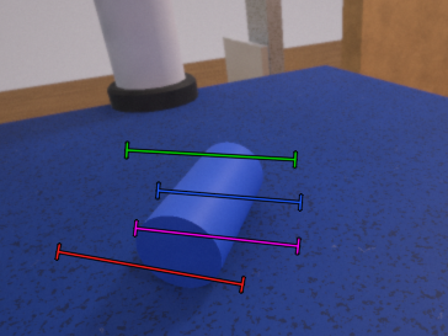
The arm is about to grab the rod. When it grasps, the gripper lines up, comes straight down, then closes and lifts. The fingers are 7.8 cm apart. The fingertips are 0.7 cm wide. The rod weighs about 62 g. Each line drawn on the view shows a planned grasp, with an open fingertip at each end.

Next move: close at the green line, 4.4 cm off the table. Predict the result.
The fingers miss it, and close on air.
